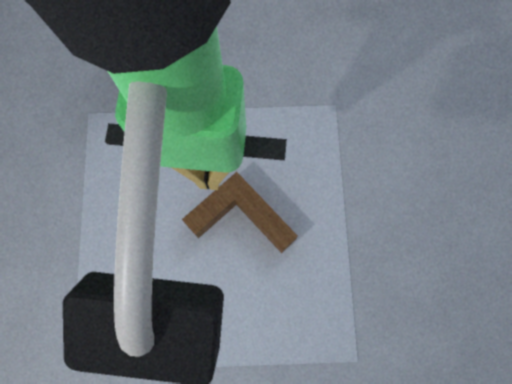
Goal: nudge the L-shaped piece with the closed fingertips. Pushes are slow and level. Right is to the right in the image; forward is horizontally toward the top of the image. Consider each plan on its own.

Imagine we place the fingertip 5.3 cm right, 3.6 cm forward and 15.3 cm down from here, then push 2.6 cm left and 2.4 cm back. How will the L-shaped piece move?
It slides along with almost no turn.

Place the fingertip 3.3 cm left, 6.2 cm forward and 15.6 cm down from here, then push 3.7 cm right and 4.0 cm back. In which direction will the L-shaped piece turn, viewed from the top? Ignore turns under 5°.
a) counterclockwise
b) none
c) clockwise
b

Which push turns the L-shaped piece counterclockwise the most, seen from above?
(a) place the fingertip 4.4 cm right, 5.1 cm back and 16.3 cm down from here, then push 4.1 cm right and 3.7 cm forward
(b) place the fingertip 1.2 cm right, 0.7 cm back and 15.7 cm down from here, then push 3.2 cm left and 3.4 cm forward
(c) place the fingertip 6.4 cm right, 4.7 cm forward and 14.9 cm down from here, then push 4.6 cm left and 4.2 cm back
(a)
